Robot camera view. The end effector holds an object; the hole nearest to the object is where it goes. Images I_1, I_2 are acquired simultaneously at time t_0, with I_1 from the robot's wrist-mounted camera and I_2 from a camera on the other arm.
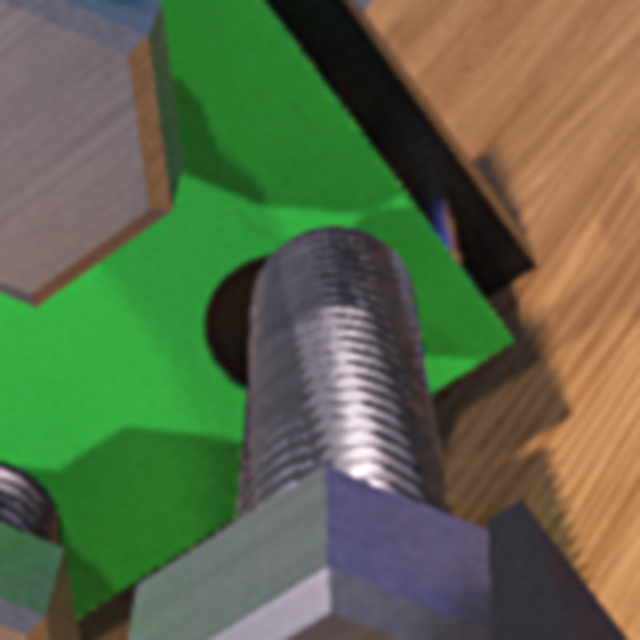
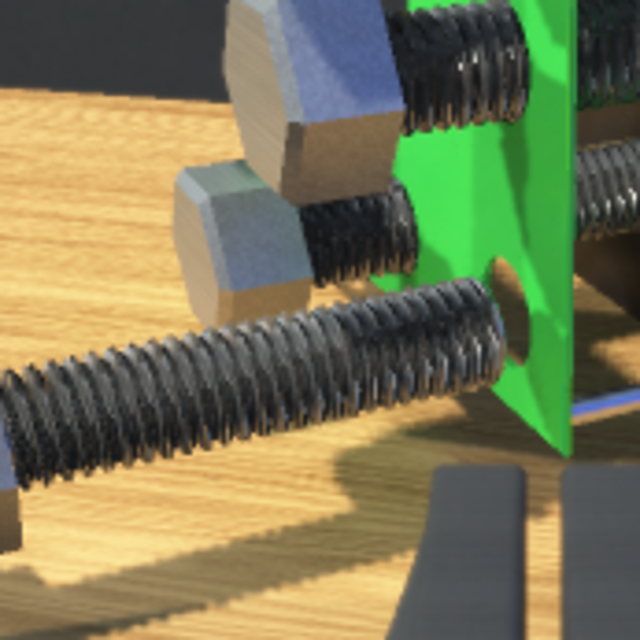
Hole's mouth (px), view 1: (282, 328)
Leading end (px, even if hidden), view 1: (334, 299)
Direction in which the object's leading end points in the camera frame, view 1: [0.08, -0.40, 0.91]
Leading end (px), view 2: (482, 330)
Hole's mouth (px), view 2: (506, 312)
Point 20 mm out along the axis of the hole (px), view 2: (404, 333)
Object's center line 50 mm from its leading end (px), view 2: (206, 389)
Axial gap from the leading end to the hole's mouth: 9.2 mm
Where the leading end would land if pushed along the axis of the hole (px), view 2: (530, 320)
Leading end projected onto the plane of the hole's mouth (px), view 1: (333, 273)
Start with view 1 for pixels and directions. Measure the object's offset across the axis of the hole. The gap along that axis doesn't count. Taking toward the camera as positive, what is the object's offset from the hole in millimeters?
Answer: 7.7 mm
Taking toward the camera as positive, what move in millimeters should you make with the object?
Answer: -7.7 mm
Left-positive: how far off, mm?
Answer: -6.3 mm
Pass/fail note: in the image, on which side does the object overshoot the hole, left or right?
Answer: Right
